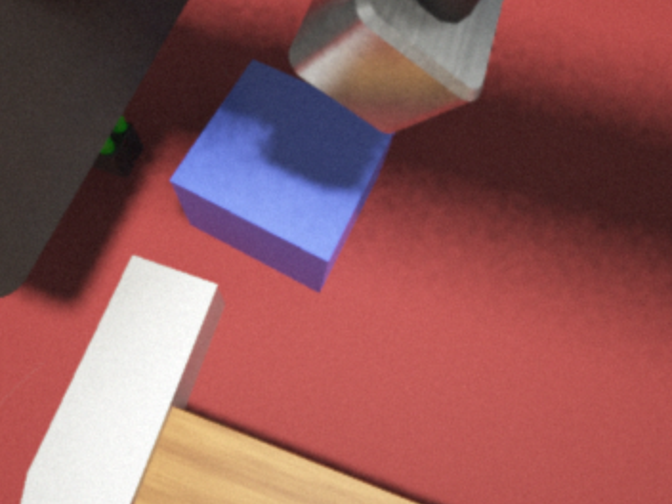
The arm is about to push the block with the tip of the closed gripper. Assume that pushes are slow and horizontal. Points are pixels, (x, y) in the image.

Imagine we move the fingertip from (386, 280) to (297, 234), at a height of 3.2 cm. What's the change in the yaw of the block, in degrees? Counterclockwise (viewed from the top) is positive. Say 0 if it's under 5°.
-26
